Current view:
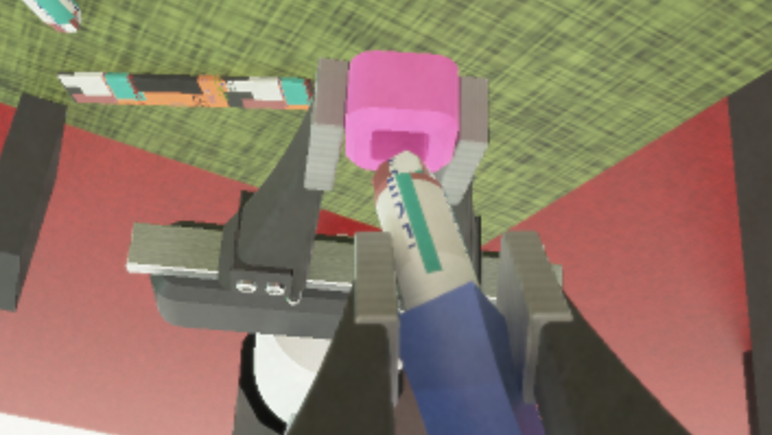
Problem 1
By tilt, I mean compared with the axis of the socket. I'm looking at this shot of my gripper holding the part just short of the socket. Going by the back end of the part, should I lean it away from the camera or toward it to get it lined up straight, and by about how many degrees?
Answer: Away from the camera, 9°
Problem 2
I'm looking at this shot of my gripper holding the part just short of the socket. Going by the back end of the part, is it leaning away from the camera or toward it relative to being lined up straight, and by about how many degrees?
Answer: Toward the camera, 9°
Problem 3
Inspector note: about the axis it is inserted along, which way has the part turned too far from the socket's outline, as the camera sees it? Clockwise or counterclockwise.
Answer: counterclockwise
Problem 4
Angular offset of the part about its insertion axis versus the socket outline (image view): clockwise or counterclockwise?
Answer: counterclockwise
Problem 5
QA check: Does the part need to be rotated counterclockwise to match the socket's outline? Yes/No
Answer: No
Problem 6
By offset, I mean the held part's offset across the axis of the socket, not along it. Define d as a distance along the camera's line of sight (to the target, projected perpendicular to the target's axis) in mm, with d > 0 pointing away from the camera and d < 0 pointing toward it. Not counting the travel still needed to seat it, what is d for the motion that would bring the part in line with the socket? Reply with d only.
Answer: 5
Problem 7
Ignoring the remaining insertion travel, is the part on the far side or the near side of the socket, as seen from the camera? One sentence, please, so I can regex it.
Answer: It is on the near side.
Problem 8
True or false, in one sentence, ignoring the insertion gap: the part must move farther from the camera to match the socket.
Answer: True, it must move farther from the camera.
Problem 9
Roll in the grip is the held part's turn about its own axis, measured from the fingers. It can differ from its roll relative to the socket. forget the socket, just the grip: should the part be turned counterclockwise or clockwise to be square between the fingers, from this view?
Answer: clockwise
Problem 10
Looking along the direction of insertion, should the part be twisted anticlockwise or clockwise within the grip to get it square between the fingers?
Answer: clockwise
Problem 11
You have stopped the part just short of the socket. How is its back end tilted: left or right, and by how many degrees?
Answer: Right, 16°
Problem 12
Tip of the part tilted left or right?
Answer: Left
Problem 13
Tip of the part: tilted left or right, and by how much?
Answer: Left by 16°
